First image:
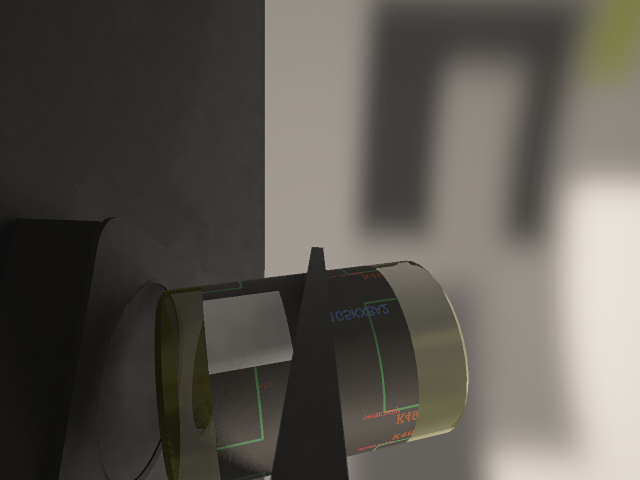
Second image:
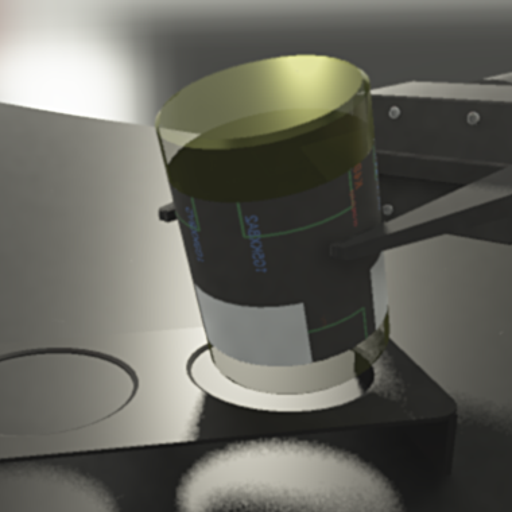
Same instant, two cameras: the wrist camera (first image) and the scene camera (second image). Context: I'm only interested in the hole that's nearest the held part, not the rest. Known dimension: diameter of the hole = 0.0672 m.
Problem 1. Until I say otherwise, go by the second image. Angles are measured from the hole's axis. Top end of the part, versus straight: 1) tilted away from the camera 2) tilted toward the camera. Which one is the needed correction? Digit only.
1
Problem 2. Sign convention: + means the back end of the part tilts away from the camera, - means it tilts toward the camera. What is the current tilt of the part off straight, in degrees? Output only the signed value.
-15
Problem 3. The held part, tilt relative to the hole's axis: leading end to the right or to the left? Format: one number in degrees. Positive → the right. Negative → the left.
9
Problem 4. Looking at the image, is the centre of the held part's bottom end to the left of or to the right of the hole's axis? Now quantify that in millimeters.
right, 5.7 mm
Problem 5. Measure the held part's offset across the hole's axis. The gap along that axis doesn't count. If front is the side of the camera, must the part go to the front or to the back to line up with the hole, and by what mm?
To the front, 4.3 mm.
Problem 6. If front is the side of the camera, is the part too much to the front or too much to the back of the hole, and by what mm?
Too much to the back, 4.3 mm.
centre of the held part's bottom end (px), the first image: (169, 387)
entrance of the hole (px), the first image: (150, 377)
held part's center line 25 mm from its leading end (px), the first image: (243, 374)
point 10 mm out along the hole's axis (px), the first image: (178, 378)
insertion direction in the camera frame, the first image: [-1.00, -0.04, 0.01]
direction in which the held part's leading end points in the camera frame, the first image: [-0.96, 0.10, -0.25]
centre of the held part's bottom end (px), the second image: (297, 339)
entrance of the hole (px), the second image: (281, 366)
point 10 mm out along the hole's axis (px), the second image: (282, 341)
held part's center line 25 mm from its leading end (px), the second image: (288, 283)
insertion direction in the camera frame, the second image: [0.04, 0.93, 0.37]
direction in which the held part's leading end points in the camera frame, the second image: [0.23, 0.80, 0.56]
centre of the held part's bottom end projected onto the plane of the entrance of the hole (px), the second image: (297, 362)
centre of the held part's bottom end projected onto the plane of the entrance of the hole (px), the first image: (141, 386)
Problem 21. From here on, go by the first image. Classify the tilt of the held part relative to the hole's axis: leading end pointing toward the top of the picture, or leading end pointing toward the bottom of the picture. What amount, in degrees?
down, 12°
